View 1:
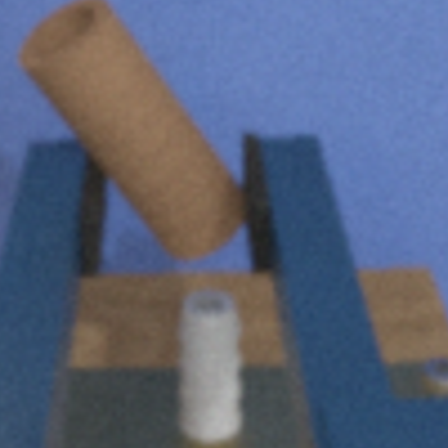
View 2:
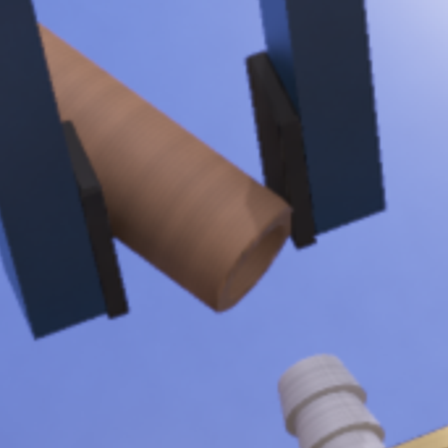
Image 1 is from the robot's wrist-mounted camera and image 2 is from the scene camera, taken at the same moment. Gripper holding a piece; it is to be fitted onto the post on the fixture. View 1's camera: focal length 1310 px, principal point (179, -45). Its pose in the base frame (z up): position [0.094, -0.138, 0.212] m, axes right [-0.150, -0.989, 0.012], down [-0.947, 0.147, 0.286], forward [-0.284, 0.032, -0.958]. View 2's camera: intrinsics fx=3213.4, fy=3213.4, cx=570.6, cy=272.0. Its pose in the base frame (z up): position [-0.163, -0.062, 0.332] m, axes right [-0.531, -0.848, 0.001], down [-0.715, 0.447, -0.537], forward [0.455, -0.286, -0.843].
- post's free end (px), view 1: (208, 303)
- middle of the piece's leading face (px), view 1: (207, 223)
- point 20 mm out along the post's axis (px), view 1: (207, 175)
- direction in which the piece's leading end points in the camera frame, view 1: [0.51, 0.75, 0.42]
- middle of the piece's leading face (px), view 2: (256, 261)
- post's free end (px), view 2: (309, 375)
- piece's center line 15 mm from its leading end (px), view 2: (144, 179)
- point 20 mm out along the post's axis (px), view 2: (238, 227)
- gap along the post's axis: 14 mm
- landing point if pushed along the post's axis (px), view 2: (306, 365)
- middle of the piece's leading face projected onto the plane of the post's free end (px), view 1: (208, 311)
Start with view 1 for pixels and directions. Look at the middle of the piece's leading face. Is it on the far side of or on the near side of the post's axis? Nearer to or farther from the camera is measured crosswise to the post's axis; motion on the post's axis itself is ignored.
near side
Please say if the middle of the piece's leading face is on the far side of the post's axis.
no
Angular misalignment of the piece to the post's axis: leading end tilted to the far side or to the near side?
far side
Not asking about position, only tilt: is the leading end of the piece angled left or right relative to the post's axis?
right
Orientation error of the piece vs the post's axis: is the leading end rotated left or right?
right
